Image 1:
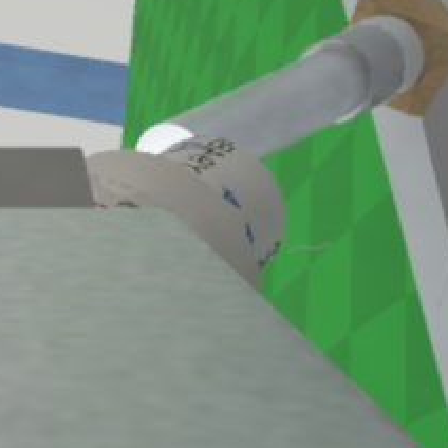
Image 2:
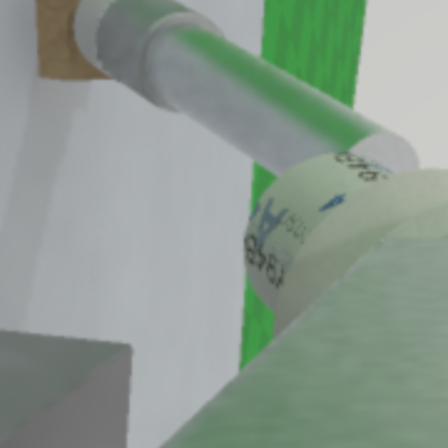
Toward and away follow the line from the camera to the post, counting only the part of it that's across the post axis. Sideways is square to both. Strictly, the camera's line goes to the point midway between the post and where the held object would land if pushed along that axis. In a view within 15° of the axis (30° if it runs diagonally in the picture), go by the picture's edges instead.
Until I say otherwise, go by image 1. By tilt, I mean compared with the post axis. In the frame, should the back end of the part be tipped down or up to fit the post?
up

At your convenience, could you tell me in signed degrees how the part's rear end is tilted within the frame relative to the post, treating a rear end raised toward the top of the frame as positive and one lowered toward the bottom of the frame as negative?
-5°

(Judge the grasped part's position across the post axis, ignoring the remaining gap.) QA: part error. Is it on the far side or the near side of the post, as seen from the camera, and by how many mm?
Near side, 10.6 mm

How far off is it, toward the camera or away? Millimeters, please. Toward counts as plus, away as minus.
+10.6 mm

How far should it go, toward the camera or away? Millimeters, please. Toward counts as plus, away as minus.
-10.6 mm

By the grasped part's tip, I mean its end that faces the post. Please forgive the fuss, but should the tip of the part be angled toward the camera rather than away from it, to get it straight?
Yes

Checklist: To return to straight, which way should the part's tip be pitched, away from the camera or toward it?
The tip should be pitched 3° toward the camera.

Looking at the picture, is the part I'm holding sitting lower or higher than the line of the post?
lower

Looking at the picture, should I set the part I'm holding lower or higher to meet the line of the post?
higher

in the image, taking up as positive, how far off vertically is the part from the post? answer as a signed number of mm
-9.2 mm
